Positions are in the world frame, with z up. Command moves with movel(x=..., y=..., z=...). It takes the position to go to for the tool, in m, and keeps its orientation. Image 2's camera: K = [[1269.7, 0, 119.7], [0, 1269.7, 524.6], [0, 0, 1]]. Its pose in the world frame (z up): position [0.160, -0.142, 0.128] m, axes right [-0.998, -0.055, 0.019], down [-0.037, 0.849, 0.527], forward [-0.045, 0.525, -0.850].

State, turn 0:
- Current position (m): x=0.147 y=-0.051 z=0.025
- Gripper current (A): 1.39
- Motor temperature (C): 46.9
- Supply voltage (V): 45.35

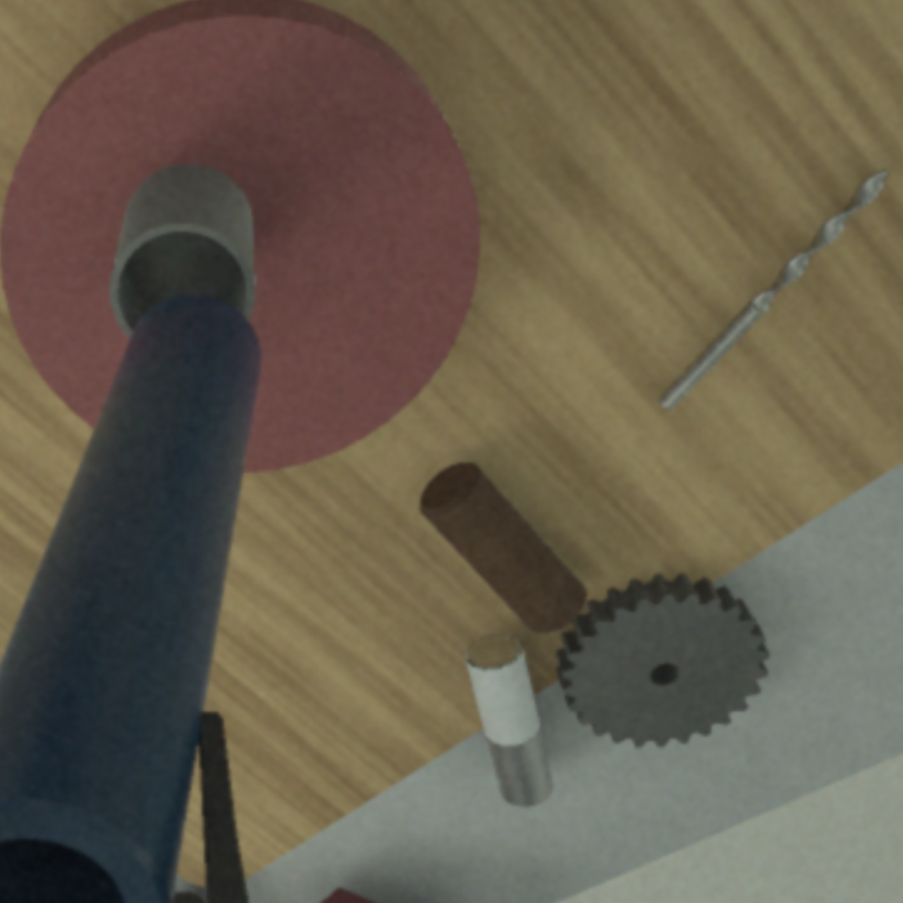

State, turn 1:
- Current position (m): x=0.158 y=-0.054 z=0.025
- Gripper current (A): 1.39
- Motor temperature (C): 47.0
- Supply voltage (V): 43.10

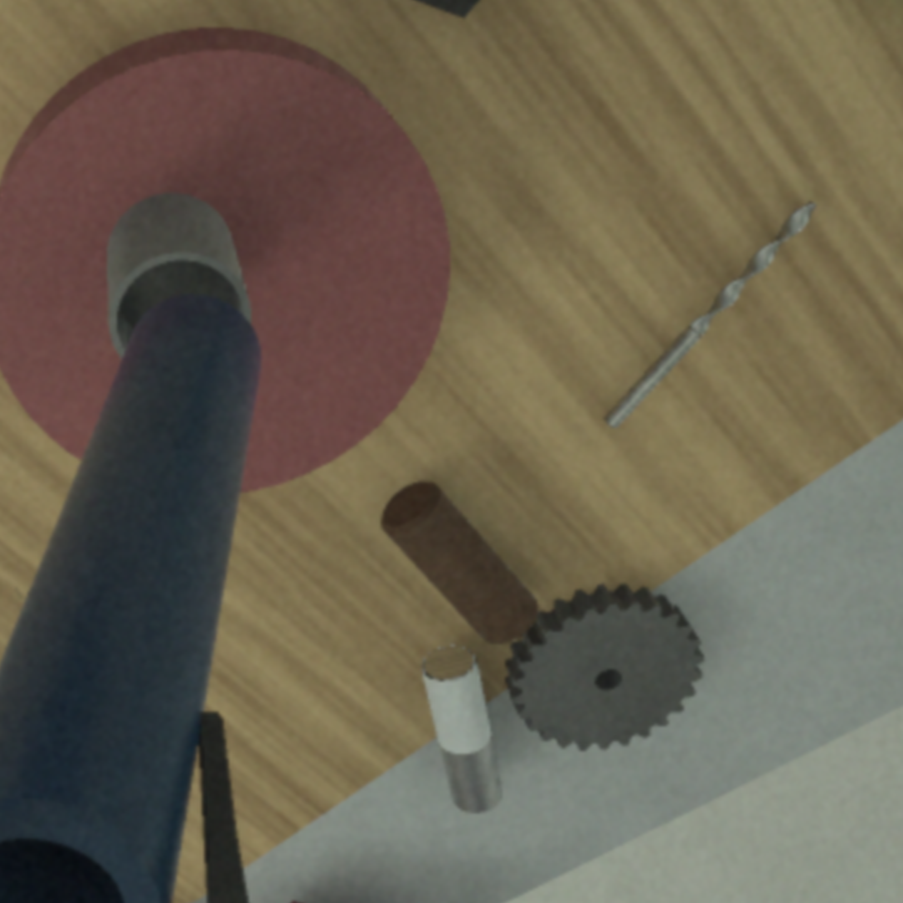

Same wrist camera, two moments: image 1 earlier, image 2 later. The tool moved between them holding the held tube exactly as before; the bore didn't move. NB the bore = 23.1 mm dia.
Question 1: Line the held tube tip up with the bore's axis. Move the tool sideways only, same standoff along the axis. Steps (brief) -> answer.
Now at x=0.158 y=-0.054 z=0.025
Move by x=0.001 y=0.001 z=0.000
x: 0.158 + 0.001 = 0.159
y: -0.054 + 0.001 = -0.053
z: 0.025 + 0.000 = 0.025
Answer: movel(x=0.159, y=-0.053, z=0.025)

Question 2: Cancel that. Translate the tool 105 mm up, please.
movel(x=0.158, y=-0.054, z=0.130)

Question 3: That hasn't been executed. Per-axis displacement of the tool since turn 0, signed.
x=0.011 y=-0.003 z=0.000

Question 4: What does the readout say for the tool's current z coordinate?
0.025 m
